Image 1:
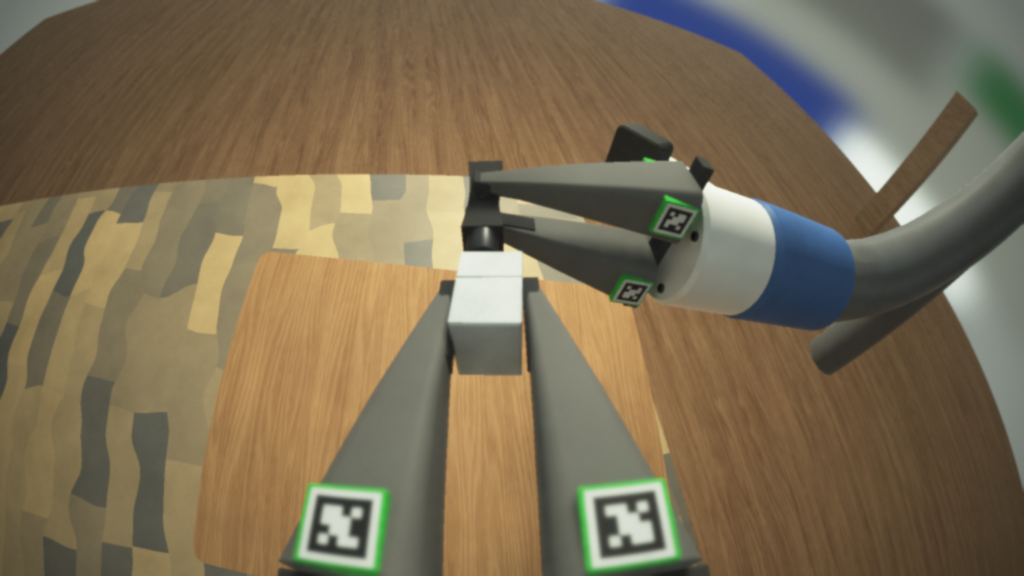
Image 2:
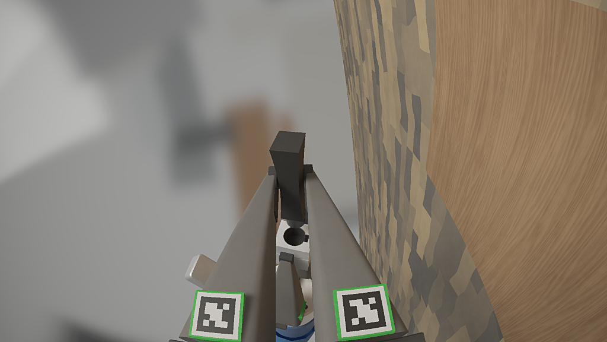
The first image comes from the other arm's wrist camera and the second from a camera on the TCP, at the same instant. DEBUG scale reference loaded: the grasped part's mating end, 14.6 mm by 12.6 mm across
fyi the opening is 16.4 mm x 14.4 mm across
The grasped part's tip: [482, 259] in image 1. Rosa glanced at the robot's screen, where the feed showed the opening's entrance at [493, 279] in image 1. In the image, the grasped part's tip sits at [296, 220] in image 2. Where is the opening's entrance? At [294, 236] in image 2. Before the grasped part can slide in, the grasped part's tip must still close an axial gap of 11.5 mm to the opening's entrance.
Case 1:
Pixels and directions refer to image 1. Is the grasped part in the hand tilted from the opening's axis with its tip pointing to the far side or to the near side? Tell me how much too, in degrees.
4° to the far side
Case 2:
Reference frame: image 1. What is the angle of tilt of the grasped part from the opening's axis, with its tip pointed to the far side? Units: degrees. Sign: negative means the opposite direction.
4
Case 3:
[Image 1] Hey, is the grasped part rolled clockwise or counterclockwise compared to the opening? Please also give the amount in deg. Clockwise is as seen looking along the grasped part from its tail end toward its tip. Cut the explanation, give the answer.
1° counterclockwise
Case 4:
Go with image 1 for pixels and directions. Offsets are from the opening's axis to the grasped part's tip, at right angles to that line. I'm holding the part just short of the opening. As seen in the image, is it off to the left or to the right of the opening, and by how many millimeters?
To the left, 5 mm
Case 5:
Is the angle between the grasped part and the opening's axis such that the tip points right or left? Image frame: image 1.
Right
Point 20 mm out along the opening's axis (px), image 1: [496, 245]
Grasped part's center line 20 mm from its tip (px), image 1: [483, 226]
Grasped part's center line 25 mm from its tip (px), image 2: [293, 194]
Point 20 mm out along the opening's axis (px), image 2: [294, 219]
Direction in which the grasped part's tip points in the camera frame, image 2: [0.04, 0.74, 0.67]
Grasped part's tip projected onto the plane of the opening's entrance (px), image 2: [296, 229]
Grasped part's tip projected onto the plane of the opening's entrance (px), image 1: [479, 279]
